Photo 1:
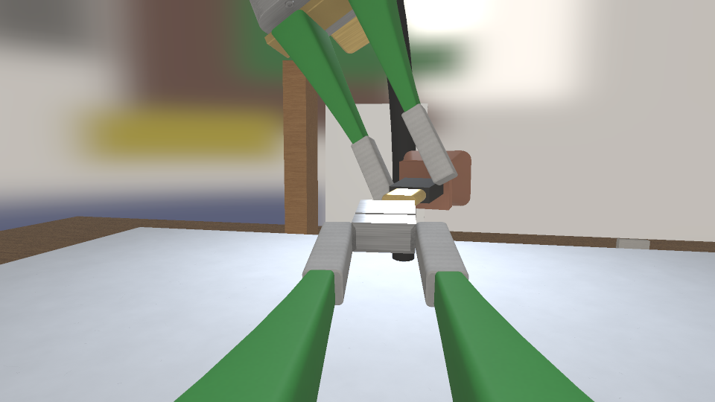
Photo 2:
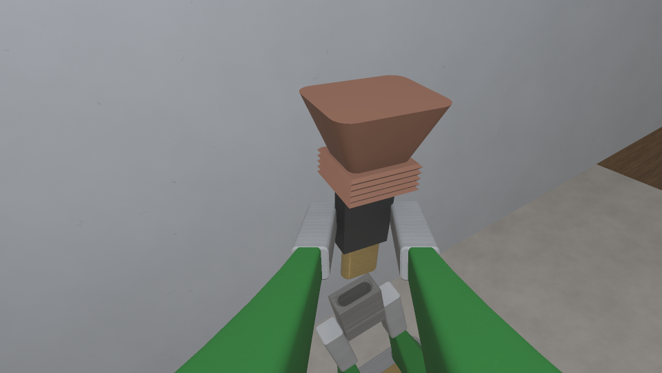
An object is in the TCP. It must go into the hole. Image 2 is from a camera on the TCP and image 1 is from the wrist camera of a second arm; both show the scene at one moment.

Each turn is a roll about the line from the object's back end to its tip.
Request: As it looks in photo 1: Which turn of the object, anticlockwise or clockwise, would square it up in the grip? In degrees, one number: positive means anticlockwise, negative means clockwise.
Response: 29

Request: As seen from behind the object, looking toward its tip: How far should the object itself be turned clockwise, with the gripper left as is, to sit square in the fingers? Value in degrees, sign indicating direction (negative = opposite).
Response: 29

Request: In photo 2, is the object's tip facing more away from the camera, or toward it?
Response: Away

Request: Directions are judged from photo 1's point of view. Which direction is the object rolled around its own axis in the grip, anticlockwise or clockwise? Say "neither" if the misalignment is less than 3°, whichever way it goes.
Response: Clockwise
